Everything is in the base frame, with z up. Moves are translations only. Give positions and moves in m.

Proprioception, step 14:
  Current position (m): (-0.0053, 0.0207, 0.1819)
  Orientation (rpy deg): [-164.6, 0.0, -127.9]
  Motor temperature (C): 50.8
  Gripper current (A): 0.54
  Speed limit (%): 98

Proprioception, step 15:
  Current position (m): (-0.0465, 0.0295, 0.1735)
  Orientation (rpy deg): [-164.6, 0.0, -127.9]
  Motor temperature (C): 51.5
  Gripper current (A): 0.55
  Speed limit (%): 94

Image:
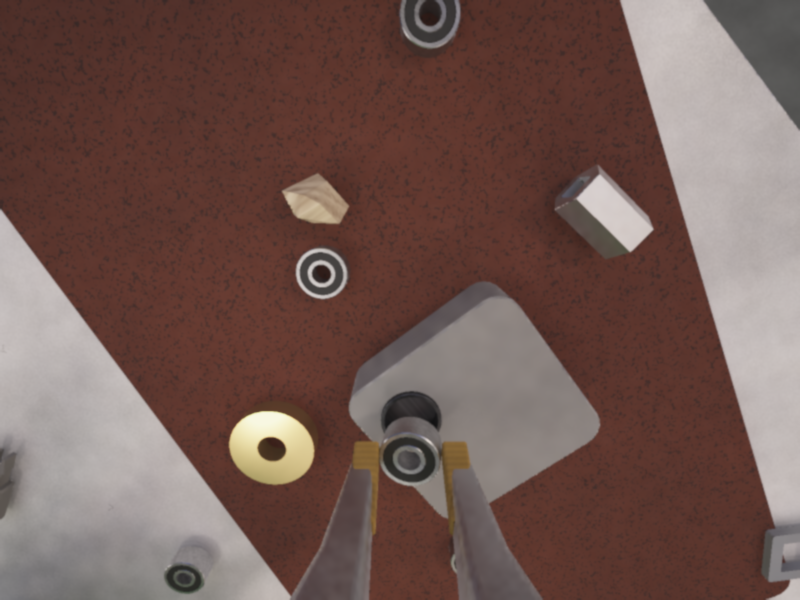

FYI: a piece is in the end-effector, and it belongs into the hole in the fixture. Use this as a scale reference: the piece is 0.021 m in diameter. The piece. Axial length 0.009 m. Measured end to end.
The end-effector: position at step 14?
(-0.0053, 0.0207, 0.1819)
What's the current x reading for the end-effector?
-0.0465 m
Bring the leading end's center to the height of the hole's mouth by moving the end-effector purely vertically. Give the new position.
(-0.0465, 0.0295, 0.1604)
